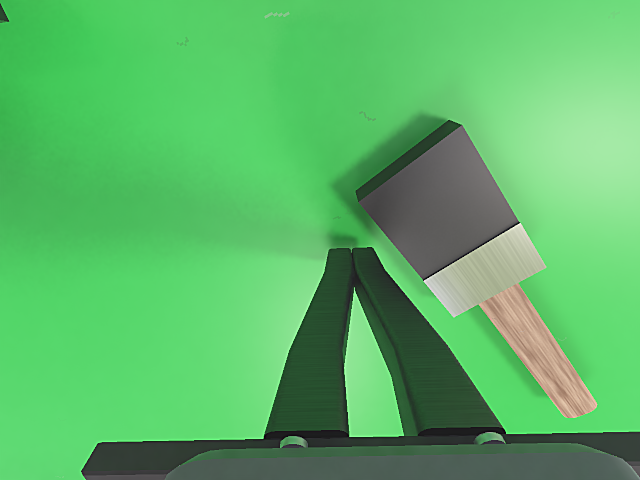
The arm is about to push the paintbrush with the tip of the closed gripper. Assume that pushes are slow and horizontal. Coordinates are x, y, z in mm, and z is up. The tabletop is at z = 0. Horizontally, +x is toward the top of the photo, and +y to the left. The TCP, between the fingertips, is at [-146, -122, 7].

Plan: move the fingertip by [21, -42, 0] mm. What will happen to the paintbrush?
It slides, and turns clockwise by about 20° (seen from above).

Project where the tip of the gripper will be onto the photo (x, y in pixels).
[461, 214]

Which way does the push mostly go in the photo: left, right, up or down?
right

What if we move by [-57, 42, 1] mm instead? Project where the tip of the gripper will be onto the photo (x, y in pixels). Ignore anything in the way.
[263, 355]

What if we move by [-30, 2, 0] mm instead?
[342, 314]
